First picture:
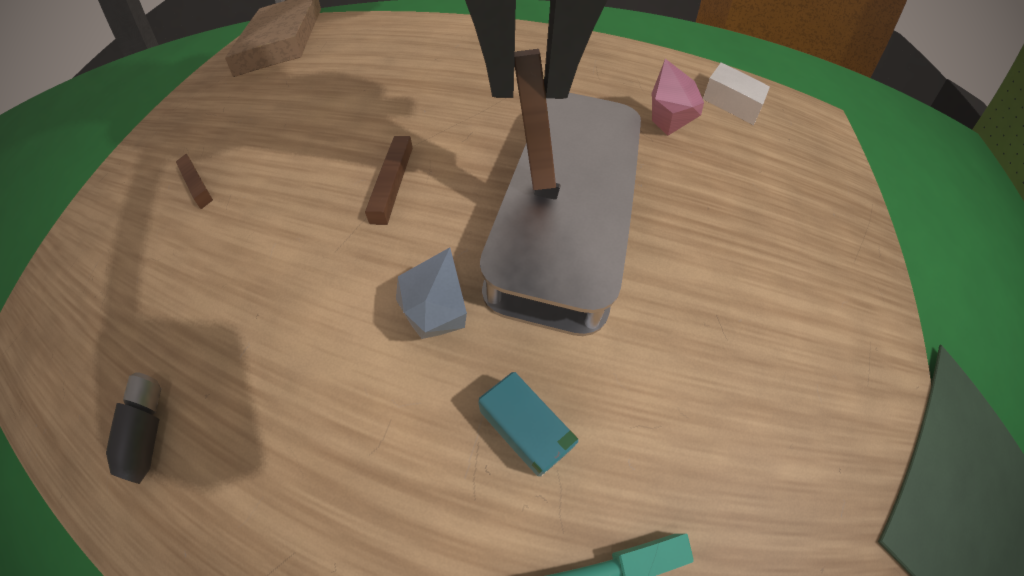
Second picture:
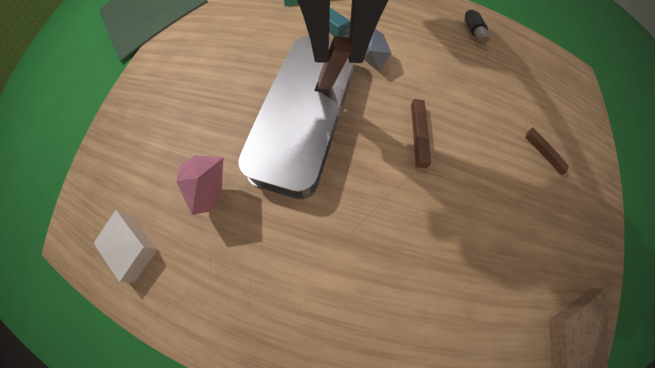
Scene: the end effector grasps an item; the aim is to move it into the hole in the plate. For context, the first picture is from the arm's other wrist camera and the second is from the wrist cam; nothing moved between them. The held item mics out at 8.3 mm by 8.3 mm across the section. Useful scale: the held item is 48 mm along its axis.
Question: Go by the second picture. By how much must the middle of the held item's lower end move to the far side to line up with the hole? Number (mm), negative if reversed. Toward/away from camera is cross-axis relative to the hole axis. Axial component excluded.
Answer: 0

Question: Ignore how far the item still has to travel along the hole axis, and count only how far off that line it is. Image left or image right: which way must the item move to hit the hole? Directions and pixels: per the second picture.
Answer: Image left

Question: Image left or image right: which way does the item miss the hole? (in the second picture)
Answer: Image right

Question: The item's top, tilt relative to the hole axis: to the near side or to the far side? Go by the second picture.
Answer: Near side

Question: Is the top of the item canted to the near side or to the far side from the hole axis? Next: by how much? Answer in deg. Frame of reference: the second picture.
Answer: Near side, 15 degrees

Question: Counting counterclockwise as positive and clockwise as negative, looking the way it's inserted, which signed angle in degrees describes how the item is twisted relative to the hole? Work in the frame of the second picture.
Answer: 16°

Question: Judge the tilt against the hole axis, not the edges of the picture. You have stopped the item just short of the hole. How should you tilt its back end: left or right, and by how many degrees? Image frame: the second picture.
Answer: Left, 9°
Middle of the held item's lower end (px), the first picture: (543, 183)
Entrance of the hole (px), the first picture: (547, 189)
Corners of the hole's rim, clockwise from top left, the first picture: (538, 179), (561, 184), (556, 200), (533, 194)
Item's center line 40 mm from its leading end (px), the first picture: (529, 75)
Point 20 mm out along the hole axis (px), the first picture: (552, 147)
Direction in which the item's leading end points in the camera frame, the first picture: [0.16, 0.75, 0.65]
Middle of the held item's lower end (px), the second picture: (324, 83)
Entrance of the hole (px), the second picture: (322, 87)
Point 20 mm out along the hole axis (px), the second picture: (322, 66)
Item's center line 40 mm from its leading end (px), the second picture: (338, 51)
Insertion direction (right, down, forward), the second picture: [0.00, 0.34, 0.94]
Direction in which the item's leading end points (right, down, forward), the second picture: [-0.16, 0.07, 0.98]
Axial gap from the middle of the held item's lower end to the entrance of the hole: 4 mm
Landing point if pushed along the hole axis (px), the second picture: (324, 86)
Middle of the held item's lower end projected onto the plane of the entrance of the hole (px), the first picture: (543, 190)

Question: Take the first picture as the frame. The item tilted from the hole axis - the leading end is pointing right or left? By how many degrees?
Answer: Right, 11 degrees

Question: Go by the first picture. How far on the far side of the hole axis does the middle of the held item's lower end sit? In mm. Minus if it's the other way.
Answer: -1
